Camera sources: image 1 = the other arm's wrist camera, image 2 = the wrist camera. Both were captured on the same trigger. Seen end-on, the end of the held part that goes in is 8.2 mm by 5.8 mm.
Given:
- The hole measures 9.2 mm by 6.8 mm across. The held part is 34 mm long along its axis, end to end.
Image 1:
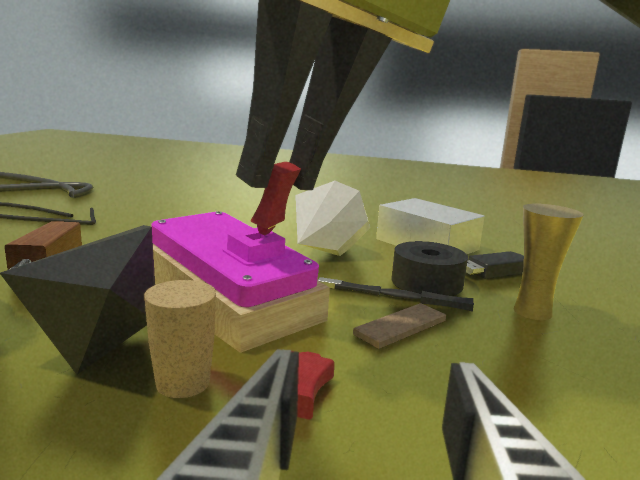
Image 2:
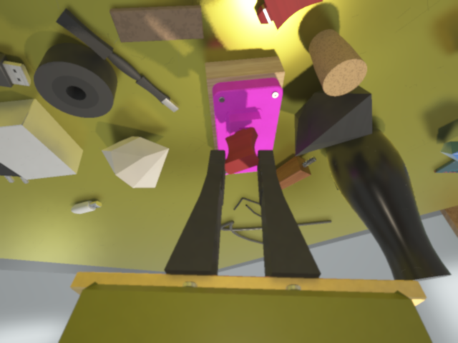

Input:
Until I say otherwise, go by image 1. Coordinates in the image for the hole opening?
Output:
(256, 236)
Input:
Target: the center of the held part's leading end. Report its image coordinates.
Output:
(263, 233)
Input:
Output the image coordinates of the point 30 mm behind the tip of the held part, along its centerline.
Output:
(282, 175)
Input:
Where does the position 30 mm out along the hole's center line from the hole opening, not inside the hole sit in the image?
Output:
(261, 174)
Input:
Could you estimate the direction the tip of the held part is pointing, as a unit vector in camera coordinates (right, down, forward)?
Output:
[-0.32, 0.88, 0.36]
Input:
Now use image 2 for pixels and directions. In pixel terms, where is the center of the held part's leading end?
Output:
(241, 131)
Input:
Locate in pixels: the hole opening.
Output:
(245, 131)
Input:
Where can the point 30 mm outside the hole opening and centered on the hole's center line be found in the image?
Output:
(253, 164)
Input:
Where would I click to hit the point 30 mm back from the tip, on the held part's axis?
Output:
(241, 160)
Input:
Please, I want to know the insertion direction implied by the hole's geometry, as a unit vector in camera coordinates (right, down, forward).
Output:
[-0.11, -0.79, 0.60]
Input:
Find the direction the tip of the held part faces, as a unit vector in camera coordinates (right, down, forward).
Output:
[0.04, -0.69, 0.72]
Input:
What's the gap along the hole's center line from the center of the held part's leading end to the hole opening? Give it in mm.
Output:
1.5 mm
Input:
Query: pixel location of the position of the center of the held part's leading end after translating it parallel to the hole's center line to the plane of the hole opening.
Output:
(241, 130)
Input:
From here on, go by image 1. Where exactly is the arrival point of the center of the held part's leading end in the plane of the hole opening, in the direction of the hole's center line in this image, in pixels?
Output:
(263, 235)
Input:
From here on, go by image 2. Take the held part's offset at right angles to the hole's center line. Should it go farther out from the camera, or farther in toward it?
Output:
Farther out from the camera, 1.8 mm.
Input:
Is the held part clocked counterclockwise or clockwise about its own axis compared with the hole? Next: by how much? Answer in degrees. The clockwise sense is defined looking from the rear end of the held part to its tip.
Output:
Counterclockwise, 25.4°
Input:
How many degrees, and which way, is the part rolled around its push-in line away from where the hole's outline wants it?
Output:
25.4° counterclockwise.
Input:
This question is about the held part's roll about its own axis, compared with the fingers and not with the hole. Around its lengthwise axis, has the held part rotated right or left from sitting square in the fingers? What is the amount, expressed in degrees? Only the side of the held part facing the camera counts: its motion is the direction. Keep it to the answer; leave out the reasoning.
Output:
Left, 25.4°
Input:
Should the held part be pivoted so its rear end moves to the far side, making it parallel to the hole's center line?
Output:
Yes
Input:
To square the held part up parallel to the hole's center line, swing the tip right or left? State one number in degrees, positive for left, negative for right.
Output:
+6.7
